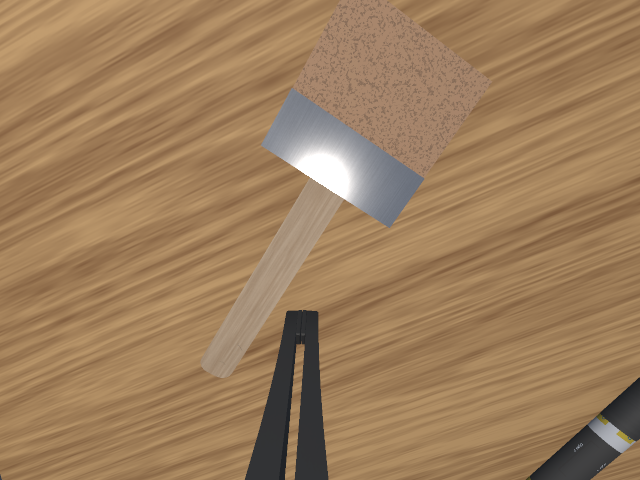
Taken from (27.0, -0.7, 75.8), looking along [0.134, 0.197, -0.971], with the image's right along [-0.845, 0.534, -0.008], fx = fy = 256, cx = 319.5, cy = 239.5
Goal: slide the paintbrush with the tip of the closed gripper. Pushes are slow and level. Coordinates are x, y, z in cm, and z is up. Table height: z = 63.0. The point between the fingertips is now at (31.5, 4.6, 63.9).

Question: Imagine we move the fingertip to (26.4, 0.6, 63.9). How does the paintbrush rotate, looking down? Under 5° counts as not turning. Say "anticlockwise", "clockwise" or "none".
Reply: none

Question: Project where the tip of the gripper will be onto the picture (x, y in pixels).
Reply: (347, 195)

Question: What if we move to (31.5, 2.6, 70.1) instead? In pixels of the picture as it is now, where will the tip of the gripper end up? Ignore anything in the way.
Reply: (244, 378)
